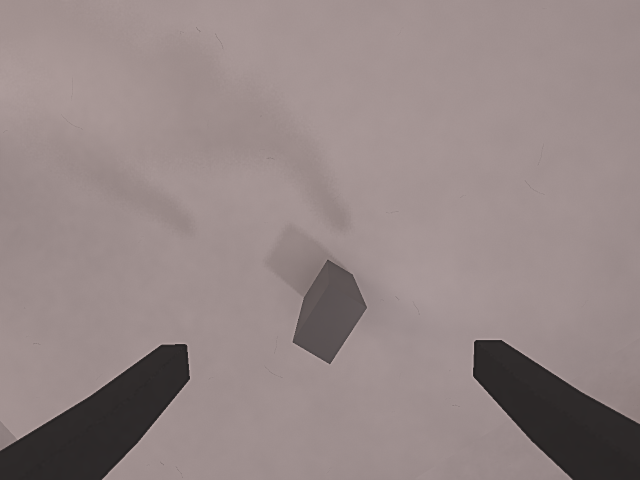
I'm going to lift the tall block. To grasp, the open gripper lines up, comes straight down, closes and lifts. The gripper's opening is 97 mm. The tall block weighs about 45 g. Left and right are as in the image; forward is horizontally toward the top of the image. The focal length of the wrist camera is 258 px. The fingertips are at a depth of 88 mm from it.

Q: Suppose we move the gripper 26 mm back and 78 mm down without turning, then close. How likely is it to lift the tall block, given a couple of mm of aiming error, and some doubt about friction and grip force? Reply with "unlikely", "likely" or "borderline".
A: unlikely

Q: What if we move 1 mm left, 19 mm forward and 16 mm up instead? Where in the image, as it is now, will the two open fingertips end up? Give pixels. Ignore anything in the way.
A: (149, 330) and (507, 324)

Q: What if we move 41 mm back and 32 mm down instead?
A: (228, 402) and (429, 401)
